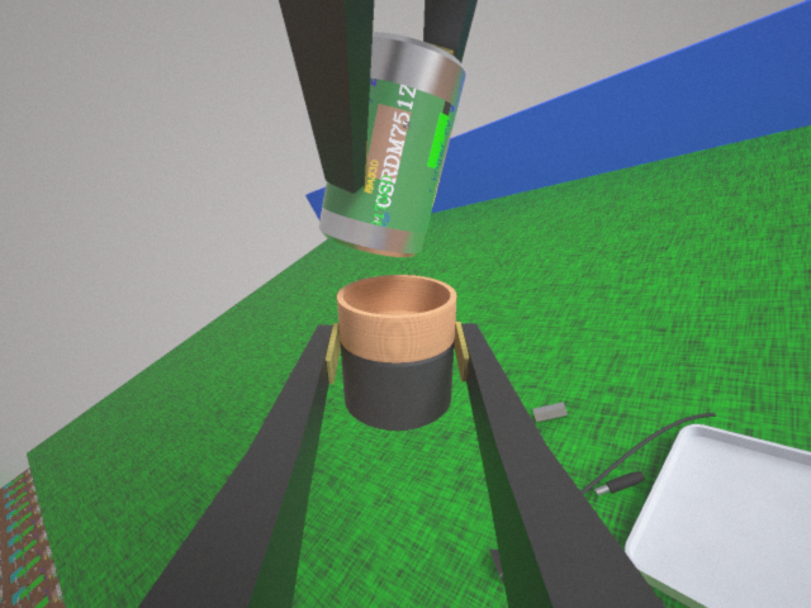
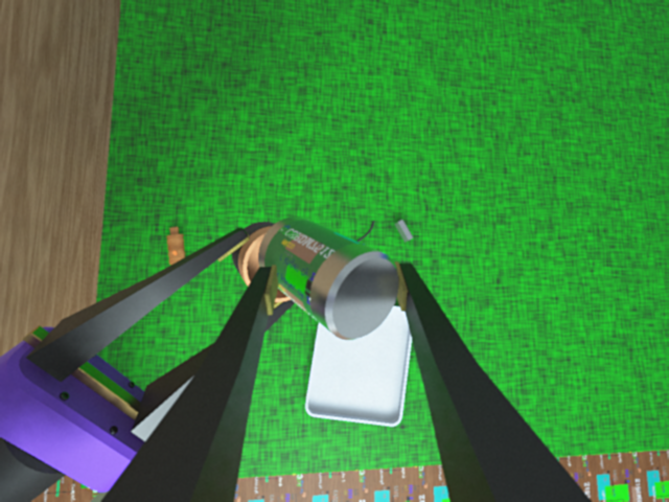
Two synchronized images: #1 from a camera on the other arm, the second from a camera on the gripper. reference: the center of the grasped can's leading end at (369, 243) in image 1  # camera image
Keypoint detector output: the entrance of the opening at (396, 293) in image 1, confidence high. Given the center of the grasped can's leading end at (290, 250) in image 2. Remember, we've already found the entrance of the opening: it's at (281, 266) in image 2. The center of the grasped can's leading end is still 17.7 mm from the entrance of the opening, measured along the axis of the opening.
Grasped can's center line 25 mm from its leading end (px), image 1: (384, 177)
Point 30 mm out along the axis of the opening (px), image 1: (396, 214)
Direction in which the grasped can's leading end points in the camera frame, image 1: [-0.23, 0.93, 0.29]
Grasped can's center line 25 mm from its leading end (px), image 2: (314, 265)
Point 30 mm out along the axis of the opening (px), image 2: (296, 278)
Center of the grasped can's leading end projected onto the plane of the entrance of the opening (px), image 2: (281, 245)
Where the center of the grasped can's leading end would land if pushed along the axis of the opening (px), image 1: (371, 286)
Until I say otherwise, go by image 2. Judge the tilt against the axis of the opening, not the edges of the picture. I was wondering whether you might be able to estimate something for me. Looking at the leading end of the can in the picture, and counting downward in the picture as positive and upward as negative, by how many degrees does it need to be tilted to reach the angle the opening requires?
+9°
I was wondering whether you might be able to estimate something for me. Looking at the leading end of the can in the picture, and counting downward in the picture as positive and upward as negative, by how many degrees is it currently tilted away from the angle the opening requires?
-9°
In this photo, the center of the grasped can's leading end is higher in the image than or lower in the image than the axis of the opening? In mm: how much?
13 mm higher
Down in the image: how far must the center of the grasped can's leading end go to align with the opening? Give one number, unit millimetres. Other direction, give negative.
13
